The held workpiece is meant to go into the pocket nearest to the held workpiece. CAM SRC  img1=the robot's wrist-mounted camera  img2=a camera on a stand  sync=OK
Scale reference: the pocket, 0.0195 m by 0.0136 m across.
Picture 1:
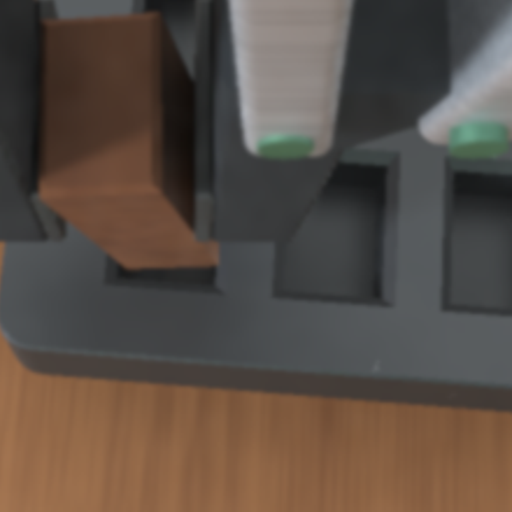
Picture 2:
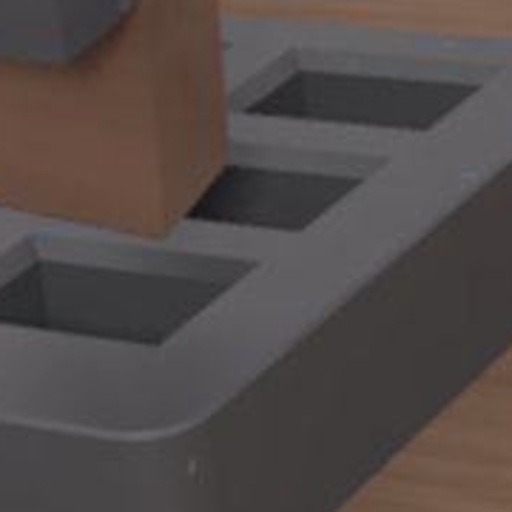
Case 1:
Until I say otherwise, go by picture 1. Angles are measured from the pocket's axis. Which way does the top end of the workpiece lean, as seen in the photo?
Left
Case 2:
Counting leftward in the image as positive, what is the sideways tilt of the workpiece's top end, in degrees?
9°
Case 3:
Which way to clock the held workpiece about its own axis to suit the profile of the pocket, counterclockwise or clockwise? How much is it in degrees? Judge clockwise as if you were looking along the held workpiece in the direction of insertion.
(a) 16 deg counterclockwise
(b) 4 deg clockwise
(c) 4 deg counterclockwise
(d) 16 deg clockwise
b
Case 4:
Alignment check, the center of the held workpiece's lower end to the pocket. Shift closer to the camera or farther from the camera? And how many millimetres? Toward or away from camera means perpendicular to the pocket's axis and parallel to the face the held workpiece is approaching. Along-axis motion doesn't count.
farther, 1.7 mm
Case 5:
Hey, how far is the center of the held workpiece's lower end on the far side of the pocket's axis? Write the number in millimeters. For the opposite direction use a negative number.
-1.7
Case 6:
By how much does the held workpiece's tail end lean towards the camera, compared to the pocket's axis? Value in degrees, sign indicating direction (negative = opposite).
+7
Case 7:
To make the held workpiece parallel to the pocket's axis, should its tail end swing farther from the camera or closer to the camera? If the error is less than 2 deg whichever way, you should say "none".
farther
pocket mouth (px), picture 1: [171, 211]
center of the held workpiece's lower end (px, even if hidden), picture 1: [173, 200]
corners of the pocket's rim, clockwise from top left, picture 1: [129, 141], [225, 149], [215, 282], [116, 274]
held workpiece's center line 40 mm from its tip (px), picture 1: [107, 115]
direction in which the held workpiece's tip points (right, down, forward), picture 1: [0.16, 0.15, 0.97]
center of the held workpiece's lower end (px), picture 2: [96, 186]
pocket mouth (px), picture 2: [91, 287]
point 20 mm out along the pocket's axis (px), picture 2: [58, 56]
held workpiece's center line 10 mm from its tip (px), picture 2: [86, 79]
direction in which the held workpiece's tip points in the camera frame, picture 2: [0.10, 0.84, 0.54]
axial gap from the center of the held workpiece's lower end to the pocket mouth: 8.9 mm
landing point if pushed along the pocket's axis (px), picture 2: [111, 287]
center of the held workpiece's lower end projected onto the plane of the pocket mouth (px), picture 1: [173, 222]
